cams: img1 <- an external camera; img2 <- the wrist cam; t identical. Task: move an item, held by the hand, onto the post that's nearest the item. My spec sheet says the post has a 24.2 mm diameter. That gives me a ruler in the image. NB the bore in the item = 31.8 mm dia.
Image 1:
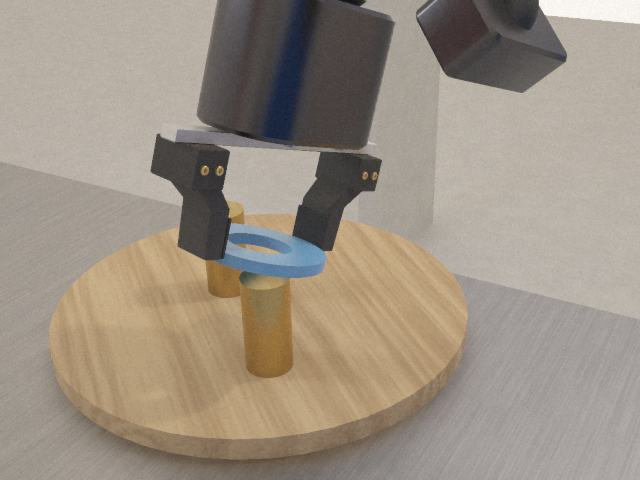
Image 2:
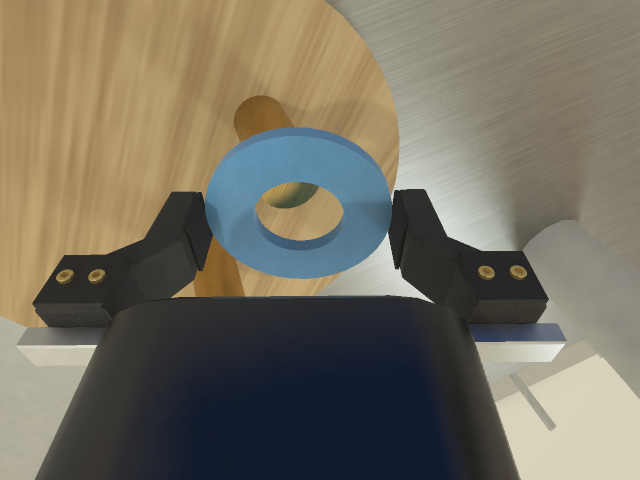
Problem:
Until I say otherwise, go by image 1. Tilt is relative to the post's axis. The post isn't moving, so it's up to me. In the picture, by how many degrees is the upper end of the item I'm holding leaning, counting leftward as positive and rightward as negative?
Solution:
-15°
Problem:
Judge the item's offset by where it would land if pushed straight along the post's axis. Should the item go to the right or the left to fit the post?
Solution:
It should go to the right.
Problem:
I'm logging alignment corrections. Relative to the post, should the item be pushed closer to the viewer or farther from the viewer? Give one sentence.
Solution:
It should be pushed closer to the viewer.
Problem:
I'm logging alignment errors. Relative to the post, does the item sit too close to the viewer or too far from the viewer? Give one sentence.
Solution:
It sits too far from the viewer.
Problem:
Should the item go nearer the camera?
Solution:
Yes
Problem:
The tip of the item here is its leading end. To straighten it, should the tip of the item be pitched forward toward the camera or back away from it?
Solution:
The tip should be pitched back away from the camera.
